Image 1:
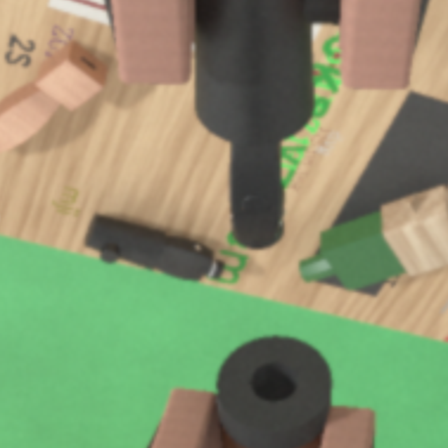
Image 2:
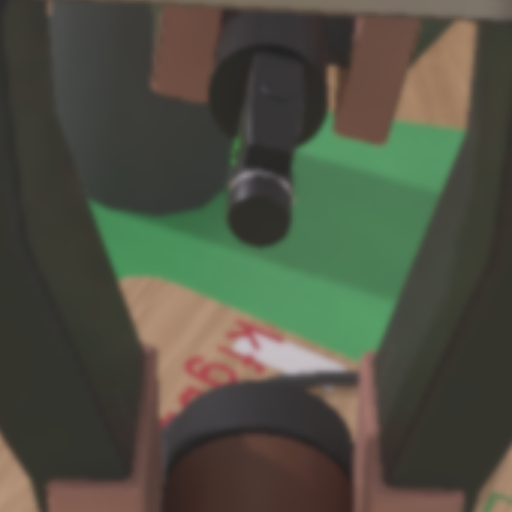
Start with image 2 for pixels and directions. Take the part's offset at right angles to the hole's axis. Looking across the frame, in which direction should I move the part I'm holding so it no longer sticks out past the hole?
To the right.
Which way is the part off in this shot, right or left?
It's off to the left.
